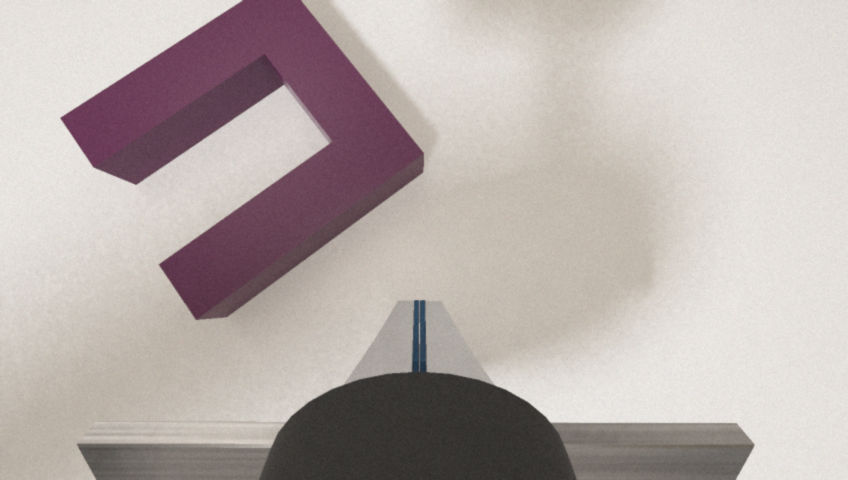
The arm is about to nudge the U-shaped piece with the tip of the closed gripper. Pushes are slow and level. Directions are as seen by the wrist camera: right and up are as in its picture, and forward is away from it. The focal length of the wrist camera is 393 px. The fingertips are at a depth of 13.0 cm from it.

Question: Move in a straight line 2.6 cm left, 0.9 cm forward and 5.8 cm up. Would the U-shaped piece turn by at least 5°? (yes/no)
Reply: yes

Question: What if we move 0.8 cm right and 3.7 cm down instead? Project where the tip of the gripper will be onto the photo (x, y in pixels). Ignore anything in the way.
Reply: [444, 419]

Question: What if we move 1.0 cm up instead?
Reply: [419, 276]

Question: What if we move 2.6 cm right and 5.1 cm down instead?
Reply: [497, 461]
